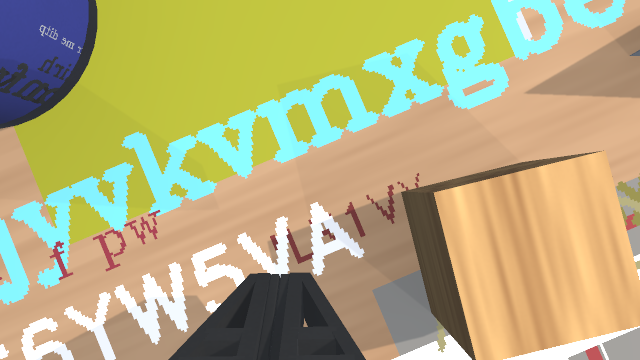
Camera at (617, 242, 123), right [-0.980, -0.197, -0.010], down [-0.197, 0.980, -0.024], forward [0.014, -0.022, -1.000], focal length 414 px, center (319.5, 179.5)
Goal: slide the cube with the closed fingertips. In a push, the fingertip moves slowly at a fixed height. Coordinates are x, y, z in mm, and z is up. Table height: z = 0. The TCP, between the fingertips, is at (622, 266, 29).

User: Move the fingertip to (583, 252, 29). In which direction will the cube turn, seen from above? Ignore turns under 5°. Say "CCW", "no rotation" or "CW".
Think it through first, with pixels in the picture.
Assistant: The push goes from (281, 290) to (463, 262).
In the picture, it goes mostly right.
The center of mass is at (503, 245). Projected to the push's height, it's at (524, 252).
The push's line passes through the center of mass.
Pushing right, through the center of mass, slides it with almost no turn.
Answer: no rotation
